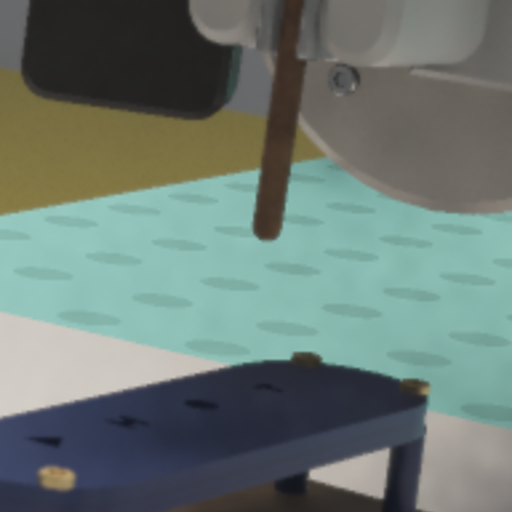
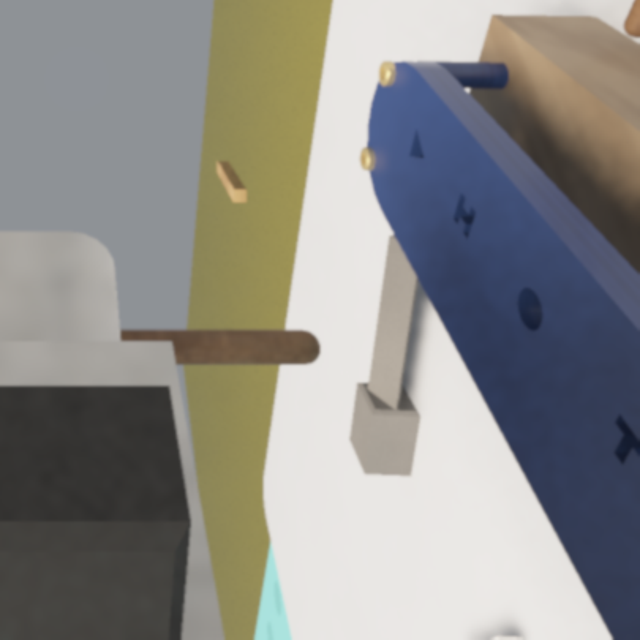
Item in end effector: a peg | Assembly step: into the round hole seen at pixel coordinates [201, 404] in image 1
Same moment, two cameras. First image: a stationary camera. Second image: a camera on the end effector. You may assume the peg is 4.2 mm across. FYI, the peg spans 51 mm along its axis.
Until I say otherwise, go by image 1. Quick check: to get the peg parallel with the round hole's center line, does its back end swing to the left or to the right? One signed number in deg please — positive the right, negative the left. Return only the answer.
-1

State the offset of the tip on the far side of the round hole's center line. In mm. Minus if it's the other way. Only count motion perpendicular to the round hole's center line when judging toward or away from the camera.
-2

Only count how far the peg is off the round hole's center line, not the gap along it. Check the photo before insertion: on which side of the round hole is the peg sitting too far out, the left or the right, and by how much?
The right, 6 mm

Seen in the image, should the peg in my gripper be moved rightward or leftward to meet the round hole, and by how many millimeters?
Leftward, 6 mm

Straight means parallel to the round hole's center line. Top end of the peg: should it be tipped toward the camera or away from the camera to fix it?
toward
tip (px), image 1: [265, 241]
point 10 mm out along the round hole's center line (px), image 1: [209, 335]
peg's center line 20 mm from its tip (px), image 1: [285, 98]
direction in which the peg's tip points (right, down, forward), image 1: [-0.13, 0.98, 0.17]
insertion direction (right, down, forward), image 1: [-0.10, 0.97, 0.20]
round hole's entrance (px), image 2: [529, 309]
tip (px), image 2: [319, 347]
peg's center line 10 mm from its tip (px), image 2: [240, 347]
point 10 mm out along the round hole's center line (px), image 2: [446, 306]
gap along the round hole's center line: 25 mm
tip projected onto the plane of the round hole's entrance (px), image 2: [520, 354]
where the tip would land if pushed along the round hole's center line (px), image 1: [244, 413]

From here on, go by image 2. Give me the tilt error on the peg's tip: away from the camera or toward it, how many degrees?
Away from the camera, 2°

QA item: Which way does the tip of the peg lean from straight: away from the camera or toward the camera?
The tip leans 2° away from the camera.

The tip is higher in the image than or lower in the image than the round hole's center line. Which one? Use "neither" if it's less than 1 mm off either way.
lower
